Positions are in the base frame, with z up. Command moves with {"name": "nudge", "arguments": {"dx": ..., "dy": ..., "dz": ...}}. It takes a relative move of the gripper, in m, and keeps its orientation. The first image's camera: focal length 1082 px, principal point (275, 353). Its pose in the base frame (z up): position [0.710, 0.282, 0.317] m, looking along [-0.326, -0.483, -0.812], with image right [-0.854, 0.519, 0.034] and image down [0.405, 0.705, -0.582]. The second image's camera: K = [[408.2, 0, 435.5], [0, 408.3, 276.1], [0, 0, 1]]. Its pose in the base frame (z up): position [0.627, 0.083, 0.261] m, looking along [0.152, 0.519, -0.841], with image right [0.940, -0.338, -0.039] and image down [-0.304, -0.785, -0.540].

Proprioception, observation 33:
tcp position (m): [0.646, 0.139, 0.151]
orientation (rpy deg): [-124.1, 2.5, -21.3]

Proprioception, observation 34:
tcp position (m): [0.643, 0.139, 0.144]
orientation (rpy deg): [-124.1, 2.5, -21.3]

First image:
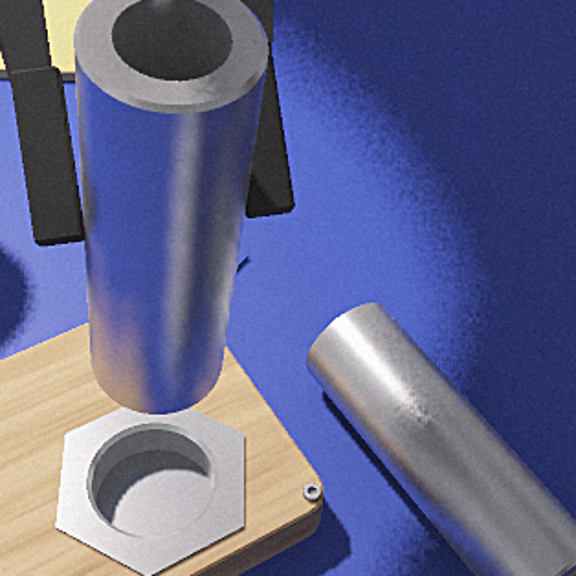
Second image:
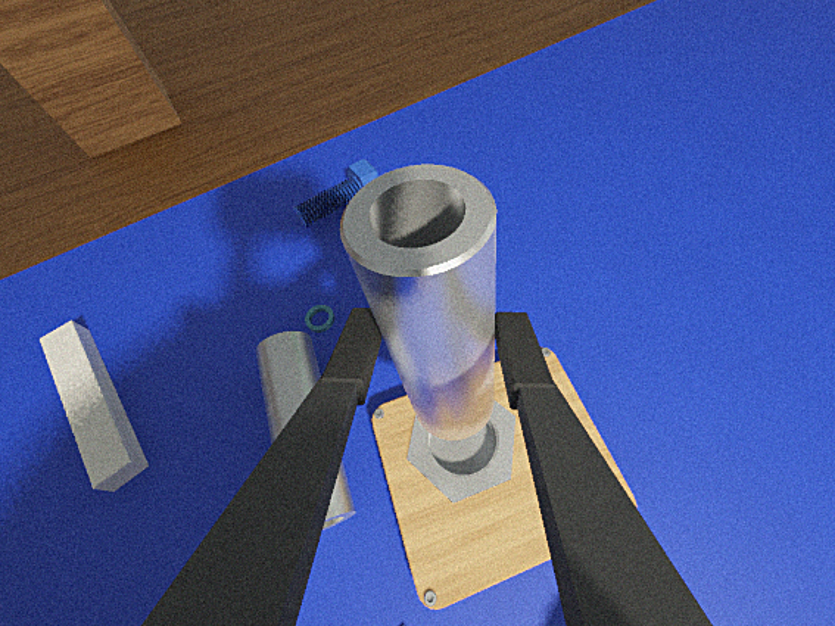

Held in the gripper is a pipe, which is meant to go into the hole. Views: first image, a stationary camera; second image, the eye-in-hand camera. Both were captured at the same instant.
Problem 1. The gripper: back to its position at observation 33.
{"name": "nudge", "arguments": {"dx": 0.003, "dy": 0.000, "dz": 0.007}}
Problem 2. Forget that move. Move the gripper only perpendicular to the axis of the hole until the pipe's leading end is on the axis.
{"name": "nudge", "arguments": {"dx": 0.004, "dy": -0.004, "dz": 0.000}}
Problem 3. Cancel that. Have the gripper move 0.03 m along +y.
{"name": "nudge", "arguments": {"dx": 0.000, "dy": 0.030, "dz": 0.000}}
